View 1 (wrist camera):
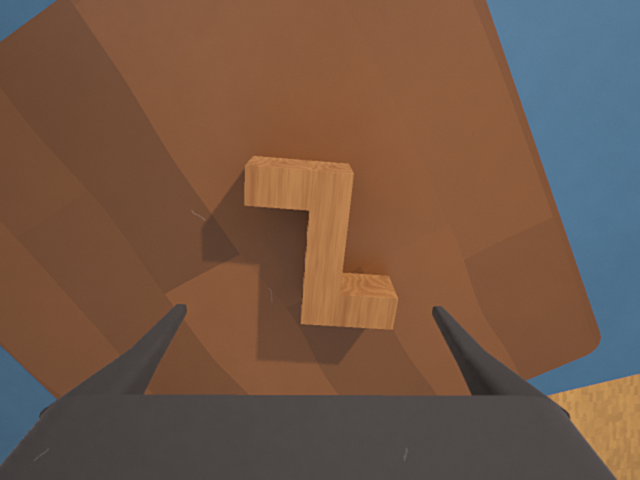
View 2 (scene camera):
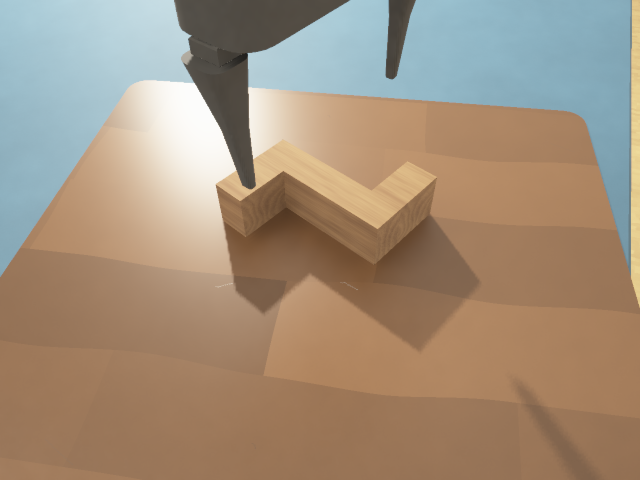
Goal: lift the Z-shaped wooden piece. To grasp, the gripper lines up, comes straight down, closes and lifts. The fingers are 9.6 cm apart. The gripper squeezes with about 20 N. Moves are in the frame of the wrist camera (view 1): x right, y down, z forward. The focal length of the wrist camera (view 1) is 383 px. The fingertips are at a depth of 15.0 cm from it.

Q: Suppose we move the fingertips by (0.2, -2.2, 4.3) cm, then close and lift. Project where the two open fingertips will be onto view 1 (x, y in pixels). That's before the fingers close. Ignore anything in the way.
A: (221, 249) and (412, 251)

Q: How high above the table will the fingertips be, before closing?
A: 1.9 cm

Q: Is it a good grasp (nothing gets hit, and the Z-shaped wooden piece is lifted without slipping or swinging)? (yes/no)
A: yes

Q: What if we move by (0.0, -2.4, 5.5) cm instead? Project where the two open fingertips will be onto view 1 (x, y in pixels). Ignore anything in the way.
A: (222, 245) and (402, 247)

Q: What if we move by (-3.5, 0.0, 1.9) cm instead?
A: (122, 300) and (341, 302)
